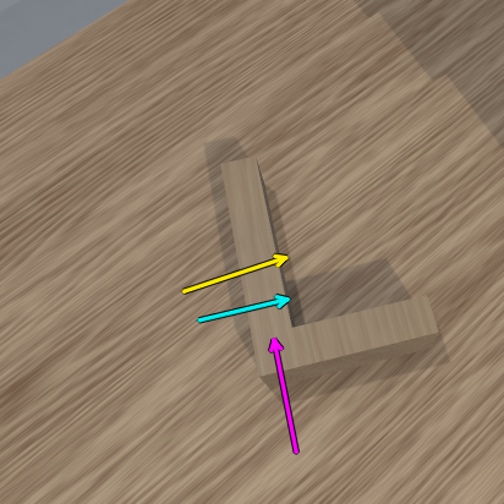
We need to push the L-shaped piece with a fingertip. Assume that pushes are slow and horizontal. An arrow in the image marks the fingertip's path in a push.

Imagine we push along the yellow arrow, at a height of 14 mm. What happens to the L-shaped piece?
It slides, and turns clockwise by about 15° (seen from above).

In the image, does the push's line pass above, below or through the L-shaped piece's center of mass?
Above it

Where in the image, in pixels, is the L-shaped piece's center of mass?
[297, 292]

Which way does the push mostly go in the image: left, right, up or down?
right

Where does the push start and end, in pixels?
From [184, 291] to [285, 257]
